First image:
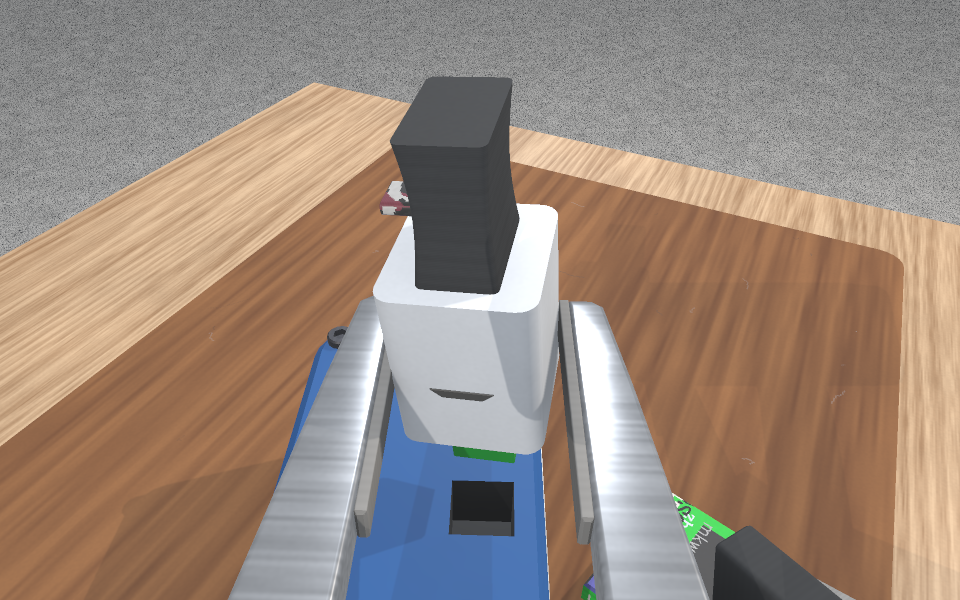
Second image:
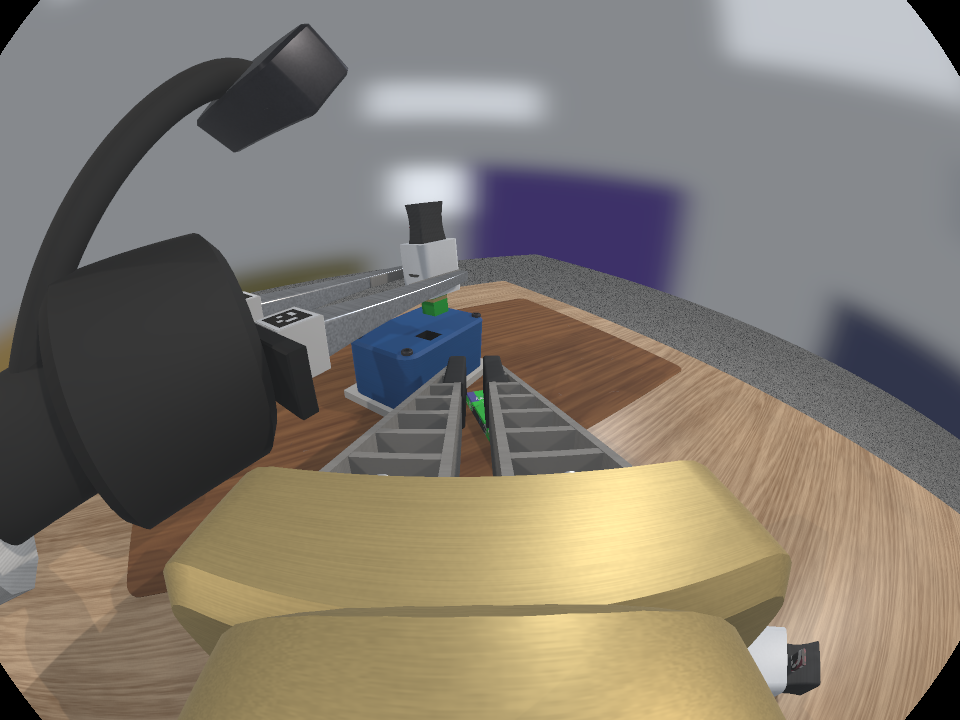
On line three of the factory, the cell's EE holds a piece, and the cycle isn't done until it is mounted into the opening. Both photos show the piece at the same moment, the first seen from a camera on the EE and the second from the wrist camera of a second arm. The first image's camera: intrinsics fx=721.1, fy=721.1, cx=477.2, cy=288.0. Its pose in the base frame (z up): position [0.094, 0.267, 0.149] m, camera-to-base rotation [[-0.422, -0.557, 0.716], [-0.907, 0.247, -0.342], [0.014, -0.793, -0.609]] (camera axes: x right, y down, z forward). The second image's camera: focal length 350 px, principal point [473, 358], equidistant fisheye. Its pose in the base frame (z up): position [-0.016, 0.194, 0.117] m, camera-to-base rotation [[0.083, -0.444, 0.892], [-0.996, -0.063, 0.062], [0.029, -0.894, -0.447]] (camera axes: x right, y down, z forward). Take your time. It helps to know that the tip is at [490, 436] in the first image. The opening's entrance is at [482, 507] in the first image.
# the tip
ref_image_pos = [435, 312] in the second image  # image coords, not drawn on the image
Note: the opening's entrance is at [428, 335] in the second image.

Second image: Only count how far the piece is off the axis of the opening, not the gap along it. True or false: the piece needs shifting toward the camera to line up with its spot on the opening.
True

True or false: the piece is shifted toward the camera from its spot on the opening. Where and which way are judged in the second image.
False

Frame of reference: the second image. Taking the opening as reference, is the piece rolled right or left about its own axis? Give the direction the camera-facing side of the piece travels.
left

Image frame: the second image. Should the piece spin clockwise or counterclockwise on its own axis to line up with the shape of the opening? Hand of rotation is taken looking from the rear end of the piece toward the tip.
counterclockwise

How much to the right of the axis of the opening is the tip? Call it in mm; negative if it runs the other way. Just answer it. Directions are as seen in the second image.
4

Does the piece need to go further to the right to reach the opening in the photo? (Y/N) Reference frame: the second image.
N

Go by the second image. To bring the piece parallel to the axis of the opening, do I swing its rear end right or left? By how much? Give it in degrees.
right, 6°

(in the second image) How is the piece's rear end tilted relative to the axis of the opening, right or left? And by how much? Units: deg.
left, 6°

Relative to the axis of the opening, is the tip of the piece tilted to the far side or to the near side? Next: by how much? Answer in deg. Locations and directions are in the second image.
near side, 1°

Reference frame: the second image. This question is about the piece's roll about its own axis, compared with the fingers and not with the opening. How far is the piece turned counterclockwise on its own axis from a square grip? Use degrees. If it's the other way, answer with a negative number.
-10
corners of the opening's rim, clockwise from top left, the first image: [452, 480], [513, 482], [514, 536], [448, 534]
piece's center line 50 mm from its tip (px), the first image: [463, 192]
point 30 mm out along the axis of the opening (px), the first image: [485, 387]
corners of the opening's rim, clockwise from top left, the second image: [414, 336], [426, 330], [442, 334], [430, 340]
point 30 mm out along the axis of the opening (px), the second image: [427, 284]
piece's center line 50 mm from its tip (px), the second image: [425, 224]
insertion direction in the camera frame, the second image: [-0.03, 0.89, 0.45]
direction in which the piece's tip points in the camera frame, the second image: [0.07, 0.90, 0.44]
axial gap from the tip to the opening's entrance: 12 mm
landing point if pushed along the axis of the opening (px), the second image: [435, 332]
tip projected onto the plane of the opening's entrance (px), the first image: [488, 480]

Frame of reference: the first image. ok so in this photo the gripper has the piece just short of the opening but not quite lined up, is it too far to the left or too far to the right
too far to the right
